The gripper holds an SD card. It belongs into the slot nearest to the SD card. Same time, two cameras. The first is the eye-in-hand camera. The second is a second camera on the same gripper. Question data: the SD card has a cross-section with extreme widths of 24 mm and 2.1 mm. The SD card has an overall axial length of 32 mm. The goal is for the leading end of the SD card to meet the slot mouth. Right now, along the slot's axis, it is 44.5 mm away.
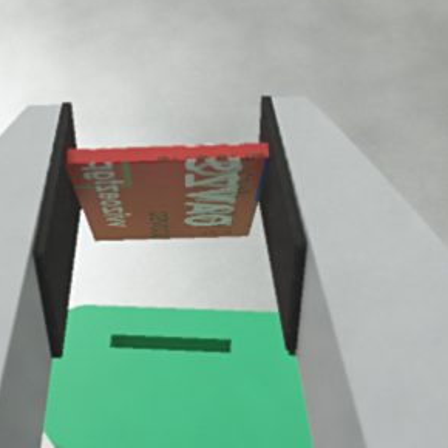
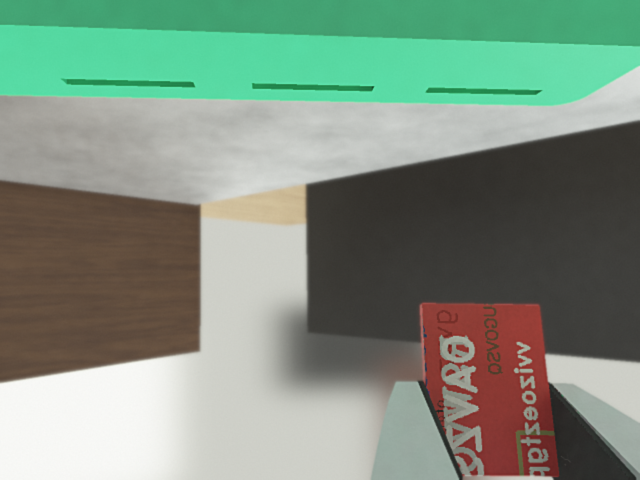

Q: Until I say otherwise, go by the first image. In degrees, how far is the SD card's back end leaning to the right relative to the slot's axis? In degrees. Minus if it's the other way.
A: 1

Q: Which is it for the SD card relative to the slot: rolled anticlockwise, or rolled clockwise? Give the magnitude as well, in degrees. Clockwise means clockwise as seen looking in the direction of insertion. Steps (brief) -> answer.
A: Across its leading end, its midline runs from (94, 235) to (248, 230)
Matched to the slot, that would run from (95, 229) to (248, 236)
So it's rolled about 5° anticlockwise
Final answer: 5 deg anticlockwise

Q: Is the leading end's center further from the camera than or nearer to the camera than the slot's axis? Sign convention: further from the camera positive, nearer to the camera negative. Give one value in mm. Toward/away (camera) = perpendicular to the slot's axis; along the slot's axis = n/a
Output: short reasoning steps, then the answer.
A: The first image: leading end at (171, 232), slot at (170, 343)
The second image: leading end at (479, 304), slot at (483, 91)
Let g be the gap along the axis, d the offset away from the first image's camera, and s the offset to the right in the first image
s ≈ 2.5 mm
In the first image it looks 16.0 mm out along the axis: 0.33 g + 0.94 d - 0.02 s = 16.0
In the second image it looks 41.8 mm out along the axis: 0.94 g + 0.34 d - 0.1 s = 41.8
Solving: g = 44.2 mm, d = 1.6 mm
Final answer: 1.6

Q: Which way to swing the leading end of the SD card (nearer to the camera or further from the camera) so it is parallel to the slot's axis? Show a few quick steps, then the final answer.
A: If it were straight, the SD card would be seen about 28° from end-on
It's seen about 17° from end-on
Its back end leans 28 - 17 = 11° nearer to the camera, so its leading end points further from the camera
Final answer: nearer
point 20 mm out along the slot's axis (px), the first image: (165, 304)
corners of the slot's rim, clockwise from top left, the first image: (111, 334), (231, 339), (231, 353), (109, 347)
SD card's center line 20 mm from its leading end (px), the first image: (169, 188)
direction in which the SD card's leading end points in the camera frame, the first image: [0.01, 0.48, 0.88]
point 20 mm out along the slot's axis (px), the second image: (487, 185)
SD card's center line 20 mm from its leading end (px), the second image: (487, 407)
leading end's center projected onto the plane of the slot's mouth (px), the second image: (470, 94)
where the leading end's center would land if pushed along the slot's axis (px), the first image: (181, 335)
